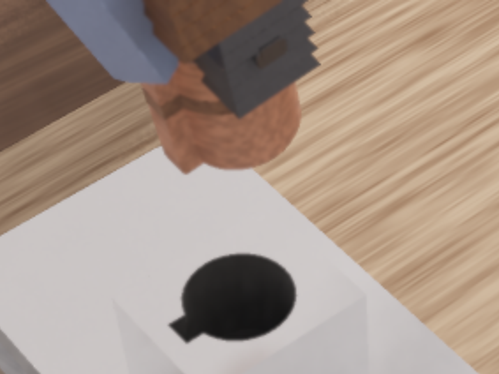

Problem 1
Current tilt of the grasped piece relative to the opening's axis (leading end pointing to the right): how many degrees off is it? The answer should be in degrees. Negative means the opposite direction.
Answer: +5.7
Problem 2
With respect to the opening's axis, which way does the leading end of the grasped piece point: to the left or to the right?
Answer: right
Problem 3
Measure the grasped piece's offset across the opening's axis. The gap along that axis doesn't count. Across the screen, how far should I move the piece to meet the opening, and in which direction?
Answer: 3 mm to the left
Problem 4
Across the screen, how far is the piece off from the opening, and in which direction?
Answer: 3 mm to the right
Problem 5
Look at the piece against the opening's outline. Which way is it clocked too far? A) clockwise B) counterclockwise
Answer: A
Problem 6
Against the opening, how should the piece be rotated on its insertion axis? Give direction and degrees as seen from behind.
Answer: Anticlockwise 1.8°
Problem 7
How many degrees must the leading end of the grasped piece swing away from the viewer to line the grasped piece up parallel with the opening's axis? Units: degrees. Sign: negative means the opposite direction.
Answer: -6.1
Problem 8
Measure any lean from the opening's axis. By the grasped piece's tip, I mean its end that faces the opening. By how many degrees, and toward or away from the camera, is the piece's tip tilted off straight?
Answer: 6.1 degrees, away from the camera.
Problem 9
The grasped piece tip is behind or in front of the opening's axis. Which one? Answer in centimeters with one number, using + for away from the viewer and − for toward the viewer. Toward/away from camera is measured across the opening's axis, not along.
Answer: +0.4
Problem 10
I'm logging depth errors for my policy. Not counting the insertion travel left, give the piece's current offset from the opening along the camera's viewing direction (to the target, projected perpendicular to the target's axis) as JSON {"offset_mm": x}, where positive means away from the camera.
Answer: {"offset_mm": 4}
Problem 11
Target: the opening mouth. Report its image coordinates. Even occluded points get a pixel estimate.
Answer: (238, 296)
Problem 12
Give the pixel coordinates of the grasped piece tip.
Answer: (241, 123)
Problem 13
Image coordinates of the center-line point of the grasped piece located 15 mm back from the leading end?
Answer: (220, 47)
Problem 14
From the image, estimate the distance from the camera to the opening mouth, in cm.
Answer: 24.1 cm
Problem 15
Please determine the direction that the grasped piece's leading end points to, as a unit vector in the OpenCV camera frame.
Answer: [0.14, 0.49, 0.86]
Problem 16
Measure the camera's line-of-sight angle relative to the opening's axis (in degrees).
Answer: 41.1 deg
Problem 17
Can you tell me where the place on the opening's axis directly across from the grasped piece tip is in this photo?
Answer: (220, 149)
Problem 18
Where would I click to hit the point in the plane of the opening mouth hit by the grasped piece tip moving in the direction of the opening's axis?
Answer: (257, 271)
